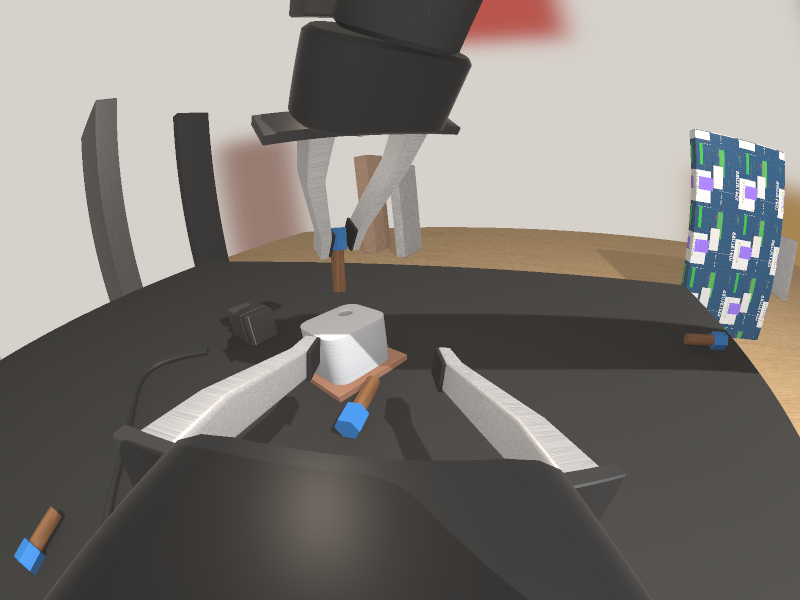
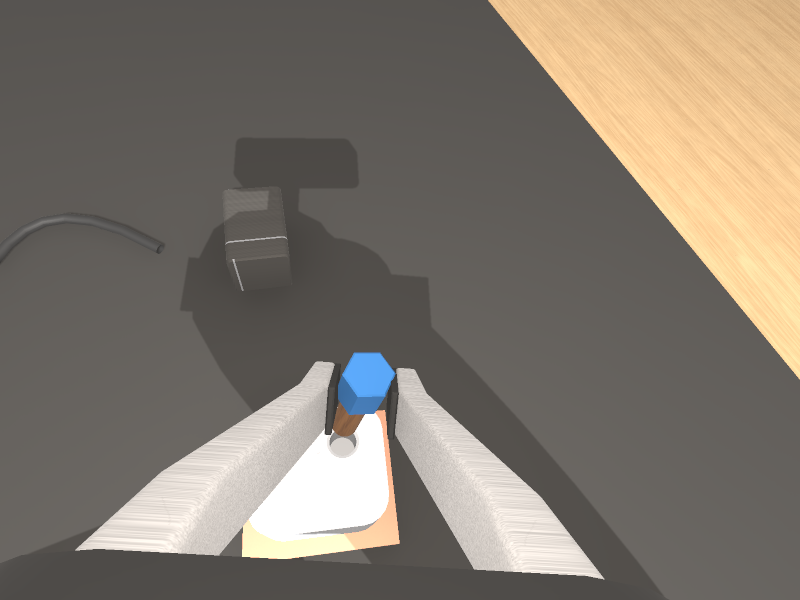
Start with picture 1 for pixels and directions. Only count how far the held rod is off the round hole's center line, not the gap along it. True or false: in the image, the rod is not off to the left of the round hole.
False

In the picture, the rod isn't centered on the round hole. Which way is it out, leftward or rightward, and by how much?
Leftward, 1 mm

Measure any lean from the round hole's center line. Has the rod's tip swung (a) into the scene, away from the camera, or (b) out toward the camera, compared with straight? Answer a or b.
b

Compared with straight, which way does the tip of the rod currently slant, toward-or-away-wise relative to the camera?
Toward the camera

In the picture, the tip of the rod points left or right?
left

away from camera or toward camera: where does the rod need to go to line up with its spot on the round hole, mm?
toward camera, 2 mm

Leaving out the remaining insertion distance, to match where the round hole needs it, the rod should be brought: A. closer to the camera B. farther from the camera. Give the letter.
A
